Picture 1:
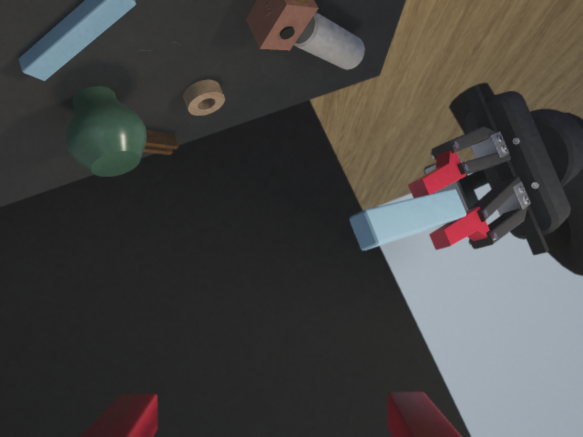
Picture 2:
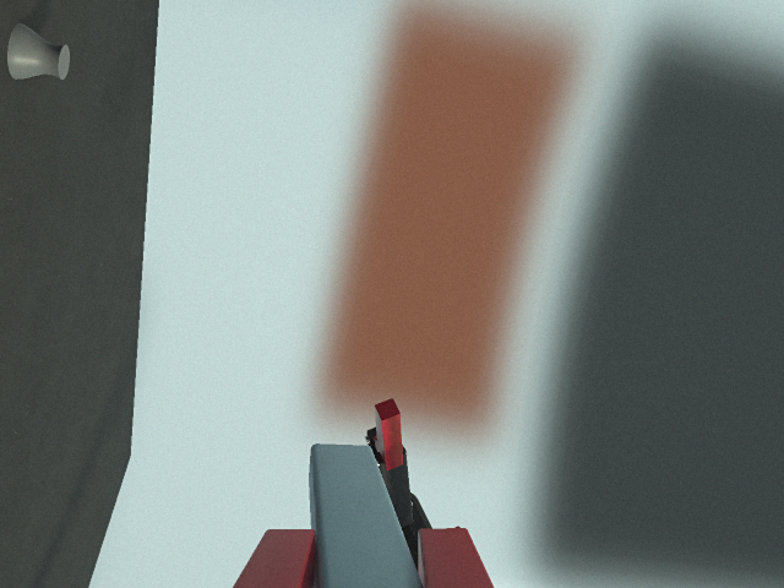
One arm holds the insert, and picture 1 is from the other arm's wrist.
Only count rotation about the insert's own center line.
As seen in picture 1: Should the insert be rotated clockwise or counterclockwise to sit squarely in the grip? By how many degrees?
4.6° clockwise
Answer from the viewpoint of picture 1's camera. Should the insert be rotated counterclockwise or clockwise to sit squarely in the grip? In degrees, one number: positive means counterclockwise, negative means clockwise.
-4.6
